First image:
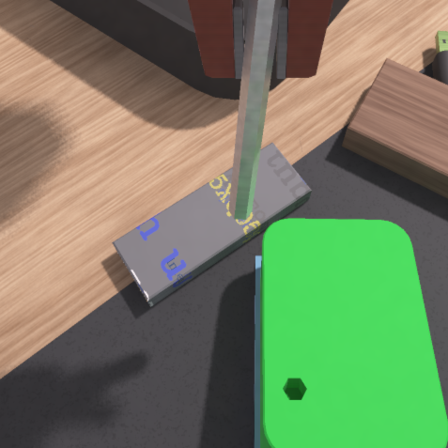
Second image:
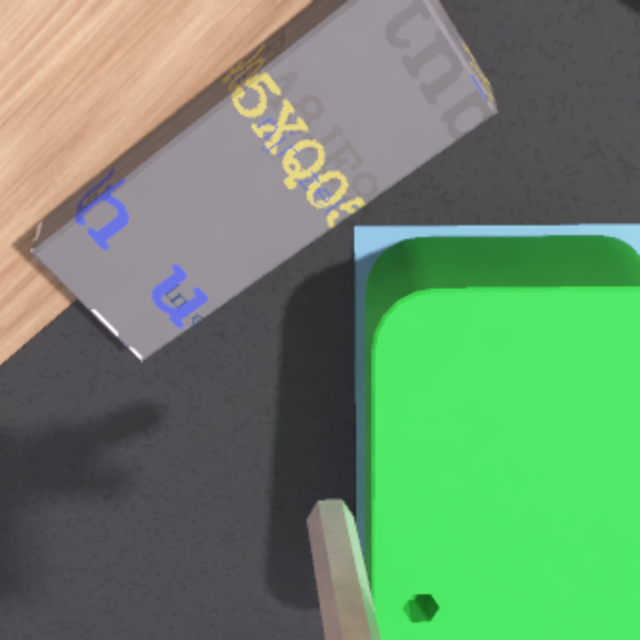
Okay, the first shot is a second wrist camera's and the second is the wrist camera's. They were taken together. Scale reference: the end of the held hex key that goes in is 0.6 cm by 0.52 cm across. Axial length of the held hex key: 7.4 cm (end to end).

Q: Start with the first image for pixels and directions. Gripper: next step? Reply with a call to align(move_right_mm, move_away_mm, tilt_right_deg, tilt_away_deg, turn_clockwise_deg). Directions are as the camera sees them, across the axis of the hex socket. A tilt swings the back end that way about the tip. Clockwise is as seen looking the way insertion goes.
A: align(17.6, -31.9, -4, -2, 0)
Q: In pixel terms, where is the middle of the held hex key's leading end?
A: x=240, y=211
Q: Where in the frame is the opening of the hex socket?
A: x=294, y=388
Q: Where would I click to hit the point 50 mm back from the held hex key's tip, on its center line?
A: x=258, y=62
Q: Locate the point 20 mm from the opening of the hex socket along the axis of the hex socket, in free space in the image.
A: x=300, y=357
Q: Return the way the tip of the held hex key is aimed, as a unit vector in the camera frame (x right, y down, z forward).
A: [-0.10, 0.72, 0.69]
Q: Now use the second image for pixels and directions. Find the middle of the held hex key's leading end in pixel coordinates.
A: x=330, y=517
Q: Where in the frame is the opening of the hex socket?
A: x=421, y=608
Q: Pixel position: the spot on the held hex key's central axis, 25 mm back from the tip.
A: x=348, y=615
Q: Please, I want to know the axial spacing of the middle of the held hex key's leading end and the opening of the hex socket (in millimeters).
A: 30.6 mm
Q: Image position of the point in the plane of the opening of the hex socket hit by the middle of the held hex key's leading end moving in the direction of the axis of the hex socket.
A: x=326, y=420
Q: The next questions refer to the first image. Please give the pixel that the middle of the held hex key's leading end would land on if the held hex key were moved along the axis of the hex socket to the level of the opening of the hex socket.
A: x=239, y=271
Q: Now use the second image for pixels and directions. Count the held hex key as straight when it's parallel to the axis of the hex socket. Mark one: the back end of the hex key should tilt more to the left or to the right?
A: left
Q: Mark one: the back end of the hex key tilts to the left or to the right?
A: right
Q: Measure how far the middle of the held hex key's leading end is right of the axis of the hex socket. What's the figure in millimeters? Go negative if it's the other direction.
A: -11.8
